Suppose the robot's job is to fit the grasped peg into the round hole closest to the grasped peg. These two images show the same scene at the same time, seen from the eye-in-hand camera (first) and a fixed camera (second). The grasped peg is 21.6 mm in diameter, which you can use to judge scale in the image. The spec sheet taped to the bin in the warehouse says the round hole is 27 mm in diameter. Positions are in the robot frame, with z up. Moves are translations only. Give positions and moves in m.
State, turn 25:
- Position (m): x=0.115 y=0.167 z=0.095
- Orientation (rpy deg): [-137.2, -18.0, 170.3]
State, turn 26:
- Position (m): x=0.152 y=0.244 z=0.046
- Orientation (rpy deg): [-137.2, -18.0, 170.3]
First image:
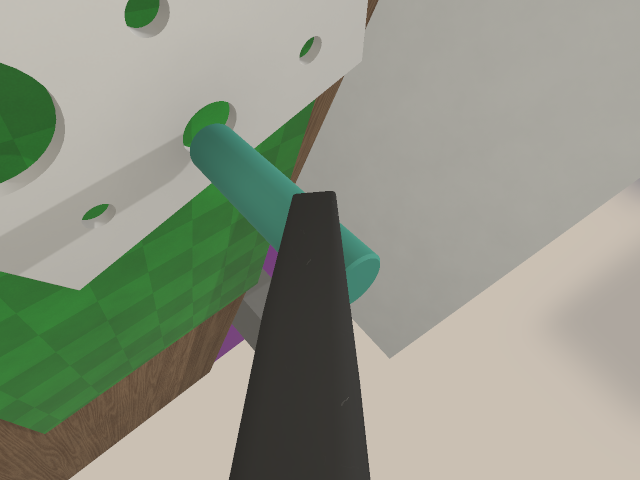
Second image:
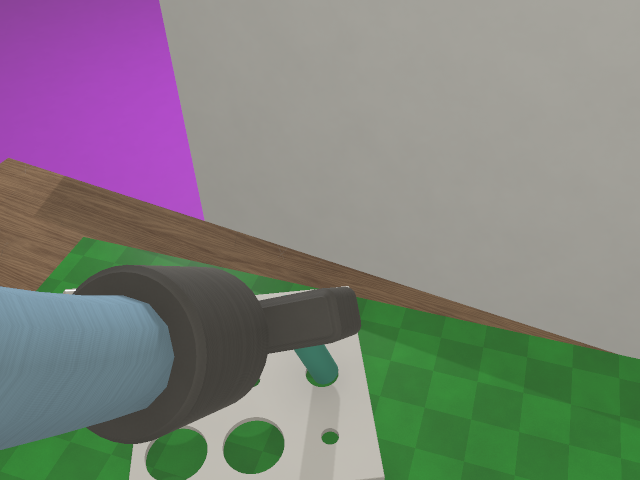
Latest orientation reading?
[-137.2, -18.0, 170.3]
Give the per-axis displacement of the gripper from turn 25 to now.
x=0.037 y=0.077 z=-0.049
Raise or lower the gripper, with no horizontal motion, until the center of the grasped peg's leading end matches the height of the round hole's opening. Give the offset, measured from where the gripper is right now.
x=0.000 y=0.000 z=-0.005
